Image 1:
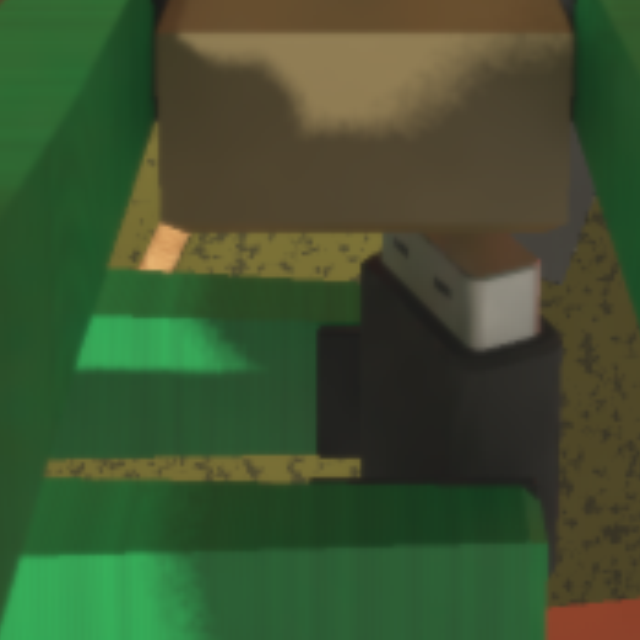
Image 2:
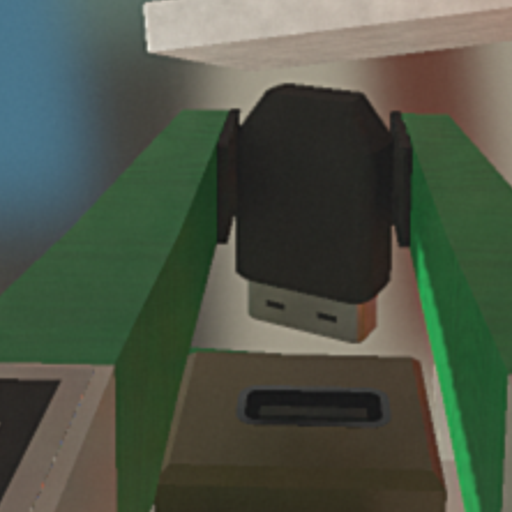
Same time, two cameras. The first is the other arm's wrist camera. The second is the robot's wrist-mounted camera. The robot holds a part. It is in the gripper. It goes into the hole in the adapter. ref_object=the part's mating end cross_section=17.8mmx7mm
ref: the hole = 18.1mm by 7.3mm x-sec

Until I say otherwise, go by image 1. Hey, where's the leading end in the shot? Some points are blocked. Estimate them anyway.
(457, 225)

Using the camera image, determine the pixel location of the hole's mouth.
(361, 137)

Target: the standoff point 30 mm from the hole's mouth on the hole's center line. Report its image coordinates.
(361, 461)

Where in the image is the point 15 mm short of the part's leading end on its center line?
(455, 388)

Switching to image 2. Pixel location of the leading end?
(311, 321)

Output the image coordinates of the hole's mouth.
(313, 405)

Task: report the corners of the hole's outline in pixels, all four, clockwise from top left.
(247, 389), (379, 392), (383, 423), (243, 419)

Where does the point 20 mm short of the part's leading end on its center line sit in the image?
(313, 183)

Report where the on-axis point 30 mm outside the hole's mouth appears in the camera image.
(317, 187)

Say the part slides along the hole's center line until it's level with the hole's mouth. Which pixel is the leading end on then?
(310, 373)

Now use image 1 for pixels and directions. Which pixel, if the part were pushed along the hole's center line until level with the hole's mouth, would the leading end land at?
(458, 139)

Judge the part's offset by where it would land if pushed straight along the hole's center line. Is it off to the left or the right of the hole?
right

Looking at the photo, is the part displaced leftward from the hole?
No

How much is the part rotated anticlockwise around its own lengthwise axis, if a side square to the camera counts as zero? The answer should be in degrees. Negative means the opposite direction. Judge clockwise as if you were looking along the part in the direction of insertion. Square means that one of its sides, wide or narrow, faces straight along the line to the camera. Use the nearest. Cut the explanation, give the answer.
-29

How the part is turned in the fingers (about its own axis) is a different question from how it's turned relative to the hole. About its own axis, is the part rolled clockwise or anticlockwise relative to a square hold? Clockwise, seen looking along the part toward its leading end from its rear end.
Clockwise

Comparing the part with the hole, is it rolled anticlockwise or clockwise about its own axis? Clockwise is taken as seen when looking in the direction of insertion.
Clockwise

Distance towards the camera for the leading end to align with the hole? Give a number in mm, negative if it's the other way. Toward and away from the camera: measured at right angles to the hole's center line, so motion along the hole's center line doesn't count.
0
